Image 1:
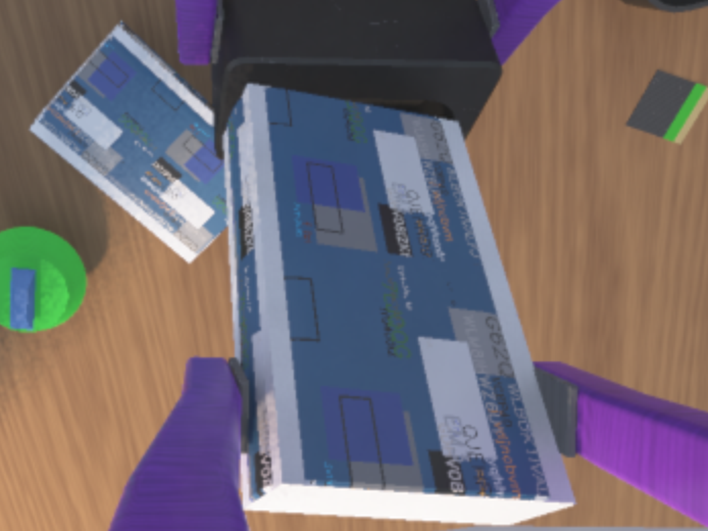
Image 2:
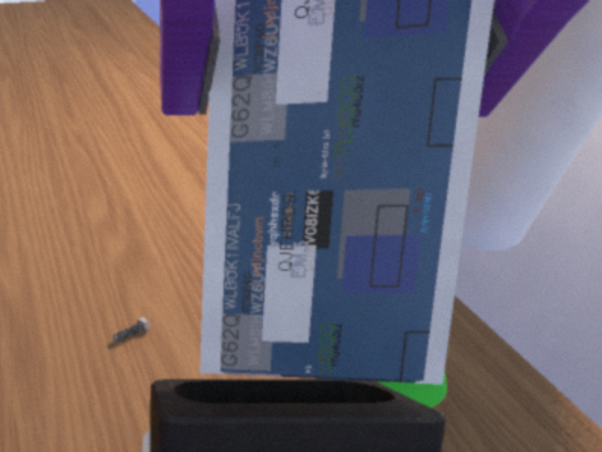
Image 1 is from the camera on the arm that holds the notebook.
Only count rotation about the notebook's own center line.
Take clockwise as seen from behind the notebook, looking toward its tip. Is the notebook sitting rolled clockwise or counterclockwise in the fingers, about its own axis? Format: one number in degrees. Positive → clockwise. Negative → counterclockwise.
13
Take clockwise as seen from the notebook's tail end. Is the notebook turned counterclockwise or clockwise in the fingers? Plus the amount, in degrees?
clockwise, 13 degrees
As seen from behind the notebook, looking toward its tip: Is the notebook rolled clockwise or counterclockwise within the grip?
clockwise
